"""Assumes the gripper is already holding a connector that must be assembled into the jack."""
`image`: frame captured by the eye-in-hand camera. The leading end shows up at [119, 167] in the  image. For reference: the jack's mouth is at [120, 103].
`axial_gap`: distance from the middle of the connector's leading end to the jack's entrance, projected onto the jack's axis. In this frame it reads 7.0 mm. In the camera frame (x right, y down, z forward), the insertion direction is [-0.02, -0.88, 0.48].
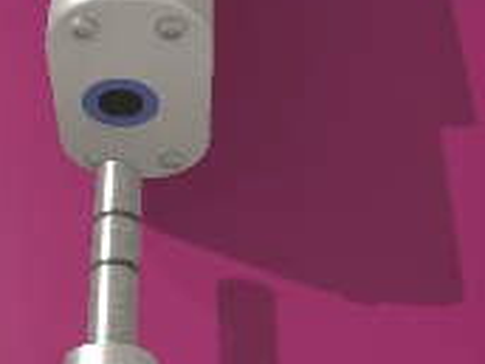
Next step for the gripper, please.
Move the connector 5.8 mm toward the camera. Then slide it straight in.
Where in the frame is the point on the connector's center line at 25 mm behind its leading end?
[112, 327]
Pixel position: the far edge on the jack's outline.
[119, 117]
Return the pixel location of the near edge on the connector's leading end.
[120, 158]
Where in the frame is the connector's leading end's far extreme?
[119, 176]
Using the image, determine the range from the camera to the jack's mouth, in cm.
14.2 cm
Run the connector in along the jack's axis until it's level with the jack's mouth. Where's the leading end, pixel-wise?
[121, 128]
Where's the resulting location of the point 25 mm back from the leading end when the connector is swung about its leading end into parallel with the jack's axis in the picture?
[112, 327]
